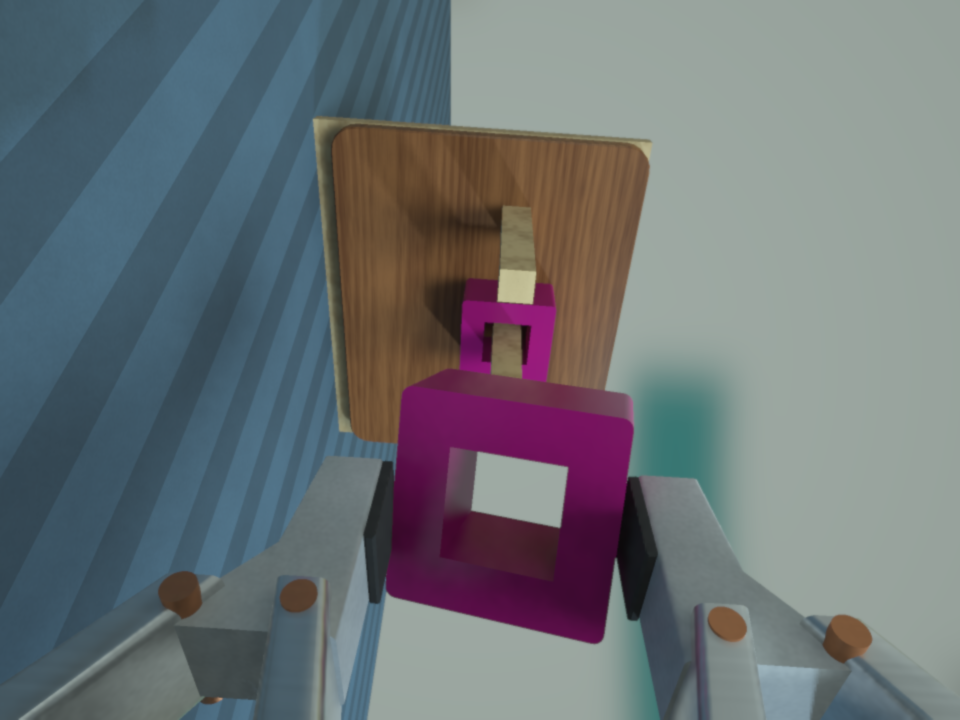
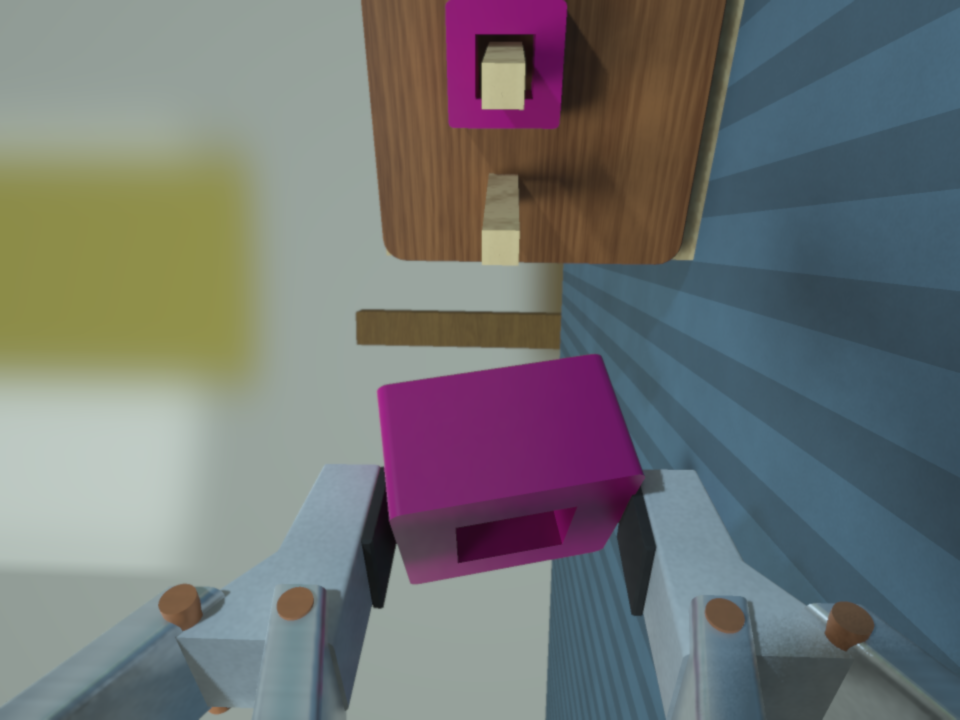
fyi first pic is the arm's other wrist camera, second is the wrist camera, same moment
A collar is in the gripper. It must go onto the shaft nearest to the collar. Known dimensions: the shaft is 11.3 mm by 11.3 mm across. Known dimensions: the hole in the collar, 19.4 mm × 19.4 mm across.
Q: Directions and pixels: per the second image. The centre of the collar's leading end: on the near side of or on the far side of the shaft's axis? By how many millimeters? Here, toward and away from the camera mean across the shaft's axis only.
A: 0.3 mm to the far side
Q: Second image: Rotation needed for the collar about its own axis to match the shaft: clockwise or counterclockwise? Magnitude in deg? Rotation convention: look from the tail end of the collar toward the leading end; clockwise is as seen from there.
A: 1° clockwise
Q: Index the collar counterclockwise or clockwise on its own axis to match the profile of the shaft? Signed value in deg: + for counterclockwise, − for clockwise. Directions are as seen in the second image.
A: -1
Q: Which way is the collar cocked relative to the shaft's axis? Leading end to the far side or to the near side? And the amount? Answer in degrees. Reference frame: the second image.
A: 24° to the near side
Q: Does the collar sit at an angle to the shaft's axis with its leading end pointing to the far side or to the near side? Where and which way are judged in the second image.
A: Near side
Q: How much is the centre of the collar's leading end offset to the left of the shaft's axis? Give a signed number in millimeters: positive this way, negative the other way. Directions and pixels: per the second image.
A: 0.8
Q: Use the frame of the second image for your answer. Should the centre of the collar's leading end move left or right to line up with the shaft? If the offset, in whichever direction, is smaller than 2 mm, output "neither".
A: neither
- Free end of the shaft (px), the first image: [516, 286]
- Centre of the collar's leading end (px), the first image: [523, 473]
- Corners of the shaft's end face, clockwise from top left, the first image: [500, 269], [536, 271], [532, 303], [497, 301]
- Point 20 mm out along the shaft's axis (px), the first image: [517, 316]
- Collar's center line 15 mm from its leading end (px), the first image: [509, 499]
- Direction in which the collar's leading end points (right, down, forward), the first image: [0.23, -0.12, 0.96]
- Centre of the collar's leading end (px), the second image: [489, 422]
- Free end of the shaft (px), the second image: [500, 248]
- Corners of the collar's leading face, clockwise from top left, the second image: [374, 384], [603, 351], [572, 450], [398, 479]
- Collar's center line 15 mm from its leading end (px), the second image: [505, 498]
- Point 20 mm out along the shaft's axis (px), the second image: [499, 274]
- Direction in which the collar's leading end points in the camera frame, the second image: [-0.18, -0.82, 0.55]
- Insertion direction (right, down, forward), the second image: [0.04, -0.53, 0.85]
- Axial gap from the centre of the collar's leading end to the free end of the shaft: 86.6 mm
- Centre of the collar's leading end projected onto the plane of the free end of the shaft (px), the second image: [498, 249]
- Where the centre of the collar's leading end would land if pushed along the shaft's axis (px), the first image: [519, 286]
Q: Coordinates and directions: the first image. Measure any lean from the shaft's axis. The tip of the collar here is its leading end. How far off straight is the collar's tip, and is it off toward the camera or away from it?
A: 25°, away from the camera
